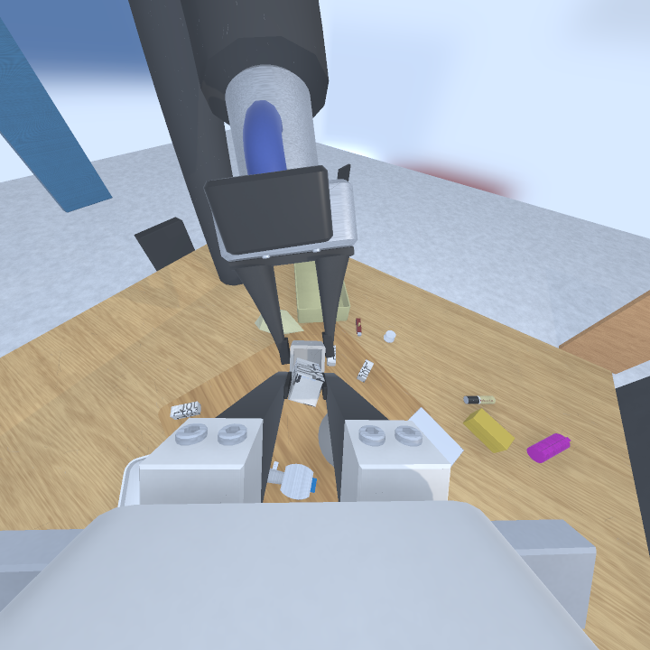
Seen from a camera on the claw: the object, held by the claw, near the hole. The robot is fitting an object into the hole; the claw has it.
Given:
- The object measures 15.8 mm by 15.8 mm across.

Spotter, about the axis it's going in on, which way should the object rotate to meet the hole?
Counterclockwise
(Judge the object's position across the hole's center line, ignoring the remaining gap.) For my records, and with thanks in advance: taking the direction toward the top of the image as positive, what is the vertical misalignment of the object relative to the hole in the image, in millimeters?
-4 mm
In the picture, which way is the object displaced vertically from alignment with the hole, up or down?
Down
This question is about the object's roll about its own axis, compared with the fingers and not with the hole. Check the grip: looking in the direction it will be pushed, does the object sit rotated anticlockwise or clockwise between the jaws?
It sits rotated clockwise between the jaws.
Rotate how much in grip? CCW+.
+16°
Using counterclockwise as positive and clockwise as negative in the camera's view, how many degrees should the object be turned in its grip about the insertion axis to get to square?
+16°
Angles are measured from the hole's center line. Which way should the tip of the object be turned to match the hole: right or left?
Right
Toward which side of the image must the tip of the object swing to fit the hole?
Right
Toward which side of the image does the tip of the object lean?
Left
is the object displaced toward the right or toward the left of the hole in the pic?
toward the left
